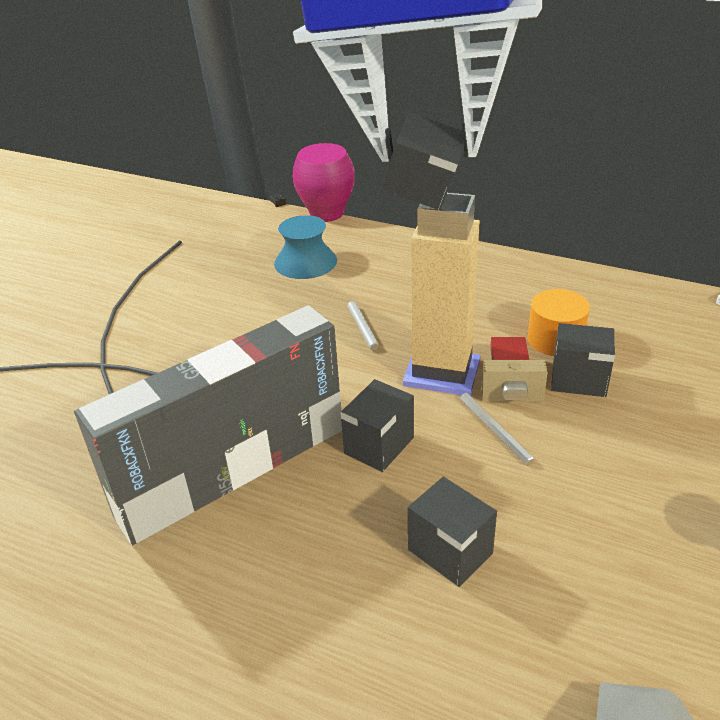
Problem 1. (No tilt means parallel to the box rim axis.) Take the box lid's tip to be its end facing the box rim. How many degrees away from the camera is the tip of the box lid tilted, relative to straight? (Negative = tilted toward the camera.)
17°
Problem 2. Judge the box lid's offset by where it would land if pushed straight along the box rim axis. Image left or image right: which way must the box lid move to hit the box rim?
Image right
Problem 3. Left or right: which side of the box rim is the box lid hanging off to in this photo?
left
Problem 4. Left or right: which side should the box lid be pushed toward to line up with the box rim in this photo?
right
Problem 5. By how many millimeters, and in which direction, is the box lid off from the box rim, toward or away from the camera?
4.8 mm away from the camera
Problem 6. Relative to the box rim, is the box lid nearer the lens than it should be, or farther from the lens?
Farther
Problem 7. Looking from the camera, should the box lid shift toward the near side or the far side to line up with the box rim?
Near side
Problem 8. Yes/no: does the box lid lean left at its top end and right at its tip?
no
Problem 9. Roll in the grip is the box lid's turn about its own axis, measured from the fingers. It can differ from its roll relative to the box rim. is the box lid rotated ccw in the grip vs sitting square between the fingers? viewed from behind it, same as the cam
no
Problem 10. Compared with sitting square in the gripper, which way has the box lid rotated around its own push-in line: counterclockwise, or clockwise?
It has rotated clockwise, by 4 degrees.
